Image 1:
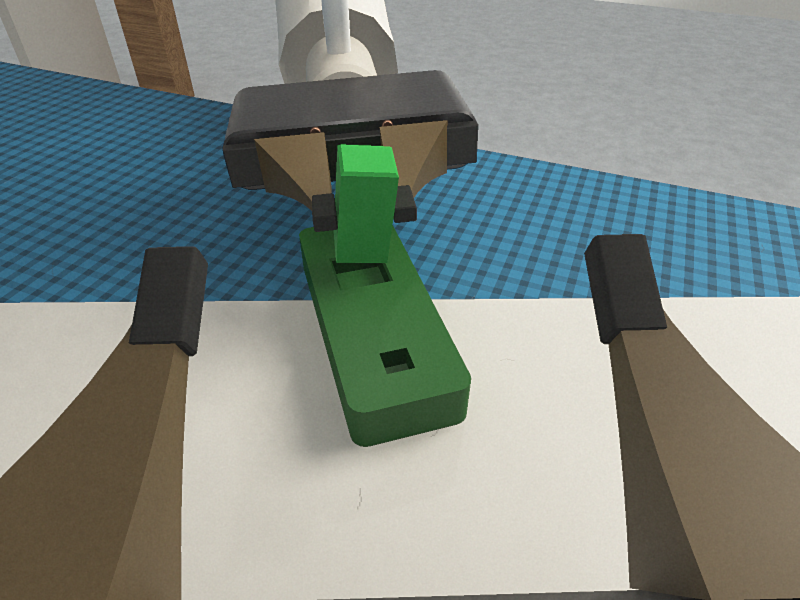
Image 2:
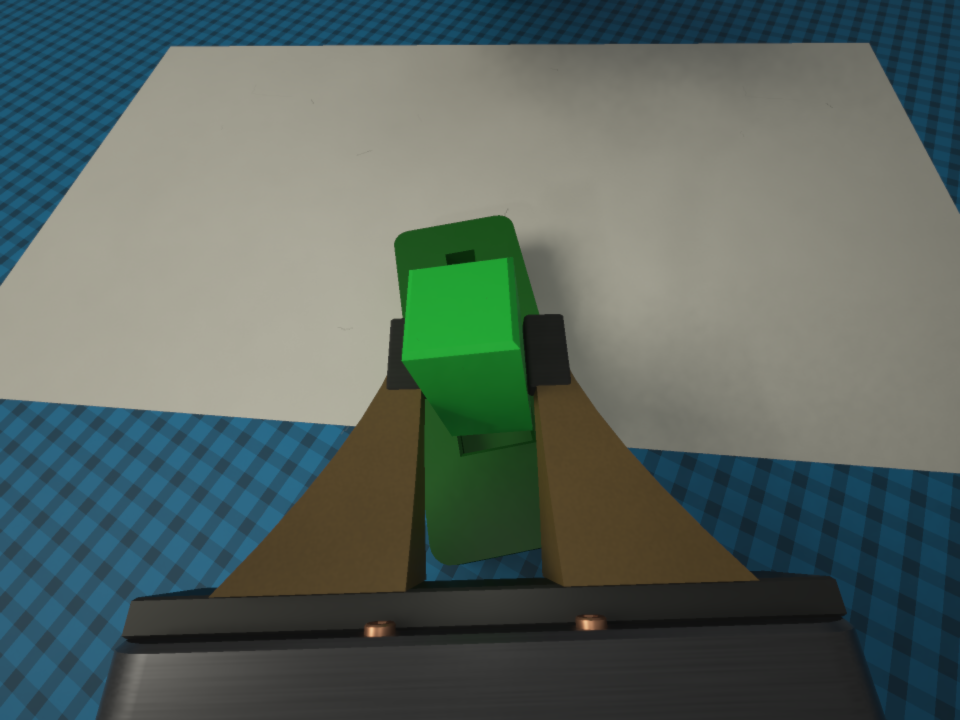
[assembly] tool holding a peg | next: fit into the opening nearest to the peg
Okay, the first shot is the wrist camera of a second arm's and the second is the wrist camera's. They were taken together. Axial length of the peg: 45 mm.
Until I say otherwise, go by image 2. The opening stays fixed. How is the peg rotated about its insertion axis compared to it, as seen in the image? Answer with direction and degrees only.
clockwise 8.8 degrees

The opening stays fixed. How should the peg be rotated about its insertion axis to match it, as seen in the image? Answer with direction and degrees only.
counterclockwise 8.8 degrees

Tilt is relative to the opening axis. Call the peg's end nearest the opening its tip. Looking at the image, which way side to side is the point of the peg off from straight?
Right

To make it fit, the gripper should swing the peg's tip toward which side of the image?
Left

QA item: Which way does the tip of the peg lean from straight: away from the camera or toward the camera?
The tip leans 4.0° toward the camera.

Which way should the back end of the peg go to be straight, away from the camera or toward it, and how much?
Toward the camera, 4.0 degrees.

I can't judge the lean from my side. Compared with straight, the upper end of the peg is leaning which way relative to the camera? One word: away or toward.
away
